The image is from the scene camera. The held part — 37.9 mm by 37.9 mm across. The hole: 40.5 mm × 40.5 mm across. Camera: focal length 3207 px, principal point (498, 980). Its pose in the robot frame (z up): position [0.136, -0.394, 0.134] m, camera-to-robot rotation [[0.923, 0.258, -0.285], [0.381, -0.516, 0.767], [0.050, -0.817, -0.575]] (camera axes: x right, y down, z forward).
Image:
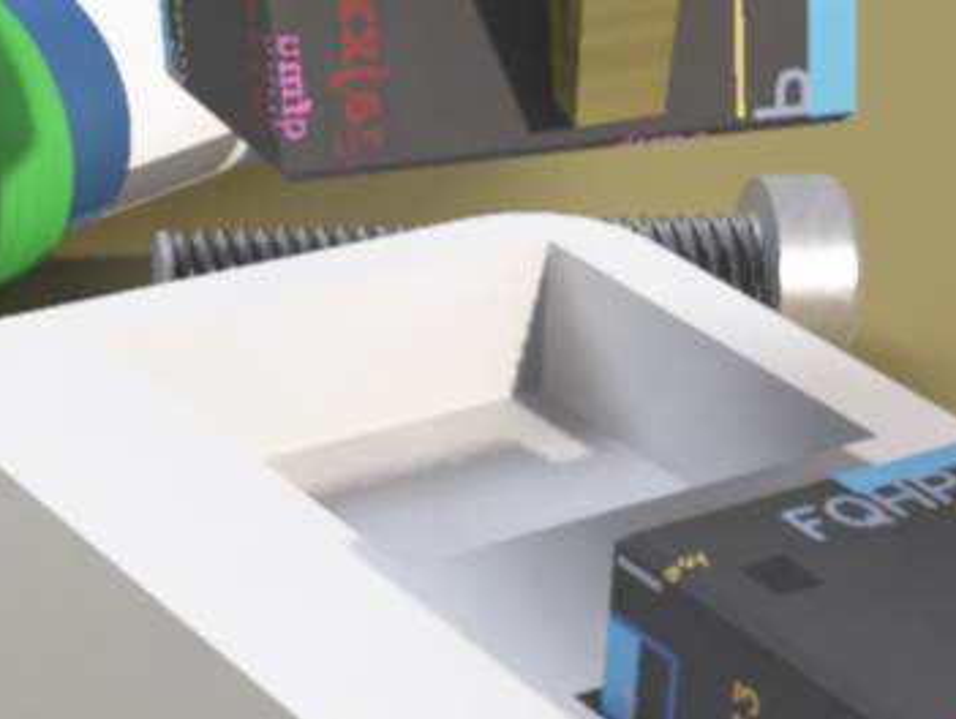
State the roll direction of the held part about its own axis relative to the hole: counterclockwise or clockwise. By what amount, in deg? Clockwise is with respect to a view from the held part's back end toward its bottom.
18° clockwise
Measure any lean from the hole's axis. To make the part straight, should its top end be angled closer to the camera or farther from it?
It should be angled closer to the camera.
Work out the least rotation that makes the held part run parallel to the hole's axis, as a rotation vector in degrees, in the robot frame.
[6, 9, 0]
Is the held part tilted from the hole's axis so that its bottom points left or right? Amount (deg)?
6° right
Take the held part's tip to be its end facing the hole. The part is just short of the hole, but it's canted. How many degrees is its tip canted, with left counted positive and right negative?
-6°
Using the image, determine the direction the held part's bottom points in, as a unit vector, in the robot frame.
[0.15, -0.11, -0.98]
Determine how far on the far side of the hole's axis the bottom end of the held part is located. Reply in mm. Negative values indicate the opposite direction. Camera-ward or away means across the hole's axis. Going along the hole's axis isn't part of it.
0
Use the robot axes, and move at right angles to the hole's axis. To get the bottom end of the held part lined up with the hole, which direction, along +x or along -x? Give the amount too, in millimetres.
0 mm
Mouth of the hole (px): (483, 387)
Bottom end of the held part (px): (491, 102)
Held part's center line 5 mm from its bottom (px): (487, 27)
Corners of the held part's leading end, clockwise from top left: (177, 85), (657, 36), (839, 122), (291, 182)
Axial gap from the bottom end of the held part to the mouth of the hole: 21 mm
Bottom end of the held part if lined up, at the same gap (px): (498, 102)
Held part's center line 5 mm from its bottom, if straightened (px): (494, 30)
